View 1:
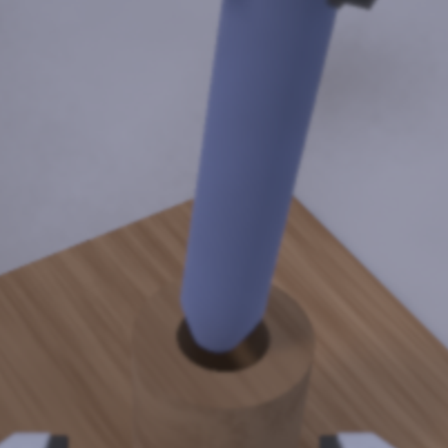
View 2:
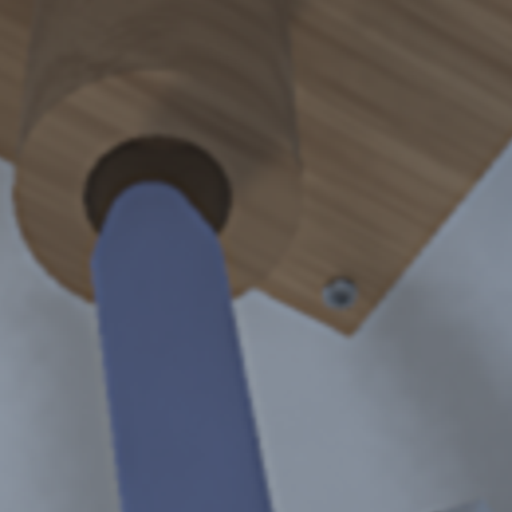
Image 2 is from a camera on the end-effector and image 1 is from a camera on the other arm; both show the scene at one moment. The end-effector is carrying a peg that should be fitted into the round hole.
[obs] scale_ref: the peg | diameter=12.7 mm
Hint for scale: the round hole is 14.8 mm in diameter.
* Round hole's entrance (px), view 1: (223, 336)
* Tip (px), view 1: (217, 331)
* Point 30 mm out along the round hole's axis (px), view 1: (234, 187)
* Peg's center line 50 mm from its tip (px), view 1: (265, 79)
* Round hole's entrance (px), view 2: (157, 199)
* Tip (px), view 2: (149, 214)
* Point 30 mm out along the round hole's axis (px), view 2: (154, 384)
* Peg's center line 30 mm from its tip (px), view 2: (181, 418)
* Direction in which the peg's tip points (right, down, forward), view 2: [-0.13, -0.70, 0.70]
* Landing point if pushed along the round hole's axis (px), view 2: (149, 205)
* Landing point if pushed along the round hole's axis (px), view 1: (216, 338)
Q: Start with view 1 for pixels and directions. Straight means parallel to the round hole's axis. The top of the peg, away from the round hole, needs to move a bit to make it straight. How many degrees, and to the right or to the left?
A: 4.1° to the left
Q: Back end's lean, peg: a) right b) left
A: a
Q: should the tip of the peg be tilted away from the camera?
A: no
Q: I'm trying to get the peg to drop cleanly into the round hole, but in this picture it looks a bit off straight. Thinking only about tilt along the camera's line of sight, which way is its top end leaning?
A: Toward the camera
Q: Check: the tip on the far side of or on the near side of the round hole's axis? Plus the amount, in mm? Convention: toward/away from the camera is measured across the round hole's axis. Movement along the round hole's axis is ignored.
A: 0 mm
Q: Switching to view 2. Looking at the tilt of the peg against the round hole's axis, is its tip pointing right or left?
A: Left
